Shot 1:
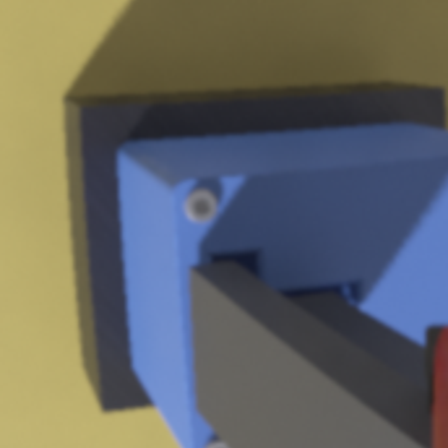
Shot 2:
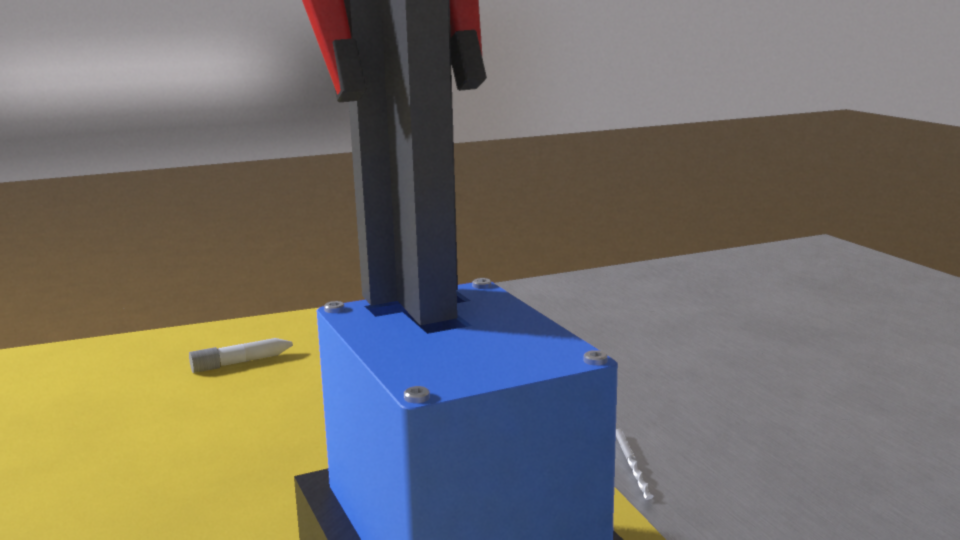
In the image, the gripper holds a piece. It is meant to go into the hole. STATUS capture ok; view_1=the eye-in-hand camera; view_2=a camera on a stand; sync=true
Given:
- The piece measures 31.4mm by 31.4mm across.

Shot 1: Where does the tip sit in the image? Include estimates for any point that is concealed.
[264, 330]

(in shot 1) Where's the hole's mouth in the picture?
[290, 322]

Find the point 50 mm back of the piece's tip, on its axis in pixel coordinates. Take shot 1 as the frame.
[379, 419]

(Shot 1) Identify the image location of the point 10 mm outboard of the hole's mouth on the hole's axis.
[306, 336]

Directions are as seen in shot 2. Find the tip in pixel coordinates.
[421, 304]

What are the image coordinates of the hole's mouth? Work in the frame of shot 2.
[429, 313]

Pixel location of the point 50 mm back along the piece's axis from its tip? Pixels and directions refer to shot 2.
[415, 156]

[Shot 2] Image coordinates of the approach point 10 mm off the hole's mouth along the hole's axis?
[428, 284]

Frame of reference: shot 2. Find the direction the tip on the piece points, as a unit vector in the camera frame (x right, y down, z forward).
[0.02, 0.93, 0.36]

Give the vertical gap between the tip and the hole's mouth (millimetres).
1.3 mm

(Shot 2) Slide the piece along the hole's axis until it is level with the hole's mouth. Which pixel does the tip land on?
[421, 307]

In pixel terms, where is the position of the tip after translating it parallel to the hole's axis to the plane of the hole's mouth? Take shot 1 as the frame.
[262, 328]

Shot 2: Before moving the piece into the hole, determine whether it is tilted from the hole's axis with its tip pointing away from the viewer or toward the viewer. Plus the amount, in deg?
Away, 3.9 deg

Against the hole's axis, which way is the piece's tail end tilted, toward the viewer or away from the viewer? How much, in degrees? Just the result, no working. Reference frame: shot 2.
Toward, 3.9 deg

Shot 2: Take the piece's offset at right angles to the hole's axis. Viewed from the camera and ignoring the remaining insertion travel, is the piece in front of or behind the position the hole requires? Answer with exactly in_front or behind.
behind

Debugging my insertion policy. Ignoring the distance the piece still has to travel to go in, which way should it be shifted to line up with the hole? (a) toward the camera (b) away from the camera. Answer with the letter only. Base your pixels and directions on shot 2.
a

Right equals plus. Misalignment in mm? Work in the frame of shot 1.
-6.2 mm

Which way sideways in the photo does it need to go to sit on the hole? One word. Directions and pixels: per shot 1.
right

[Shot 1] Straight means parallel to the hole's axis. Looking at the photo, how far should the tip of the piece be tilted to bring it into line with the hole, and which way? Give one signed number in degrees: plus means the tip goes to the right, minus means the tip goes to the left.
3.6°

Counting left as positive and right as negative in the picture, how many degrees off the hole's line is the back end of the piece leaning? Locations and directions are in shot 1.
-3.6°

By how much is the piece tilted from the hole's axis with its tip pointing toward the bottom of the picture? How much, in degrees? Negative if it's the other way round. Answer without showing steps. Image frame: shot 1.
-1.6
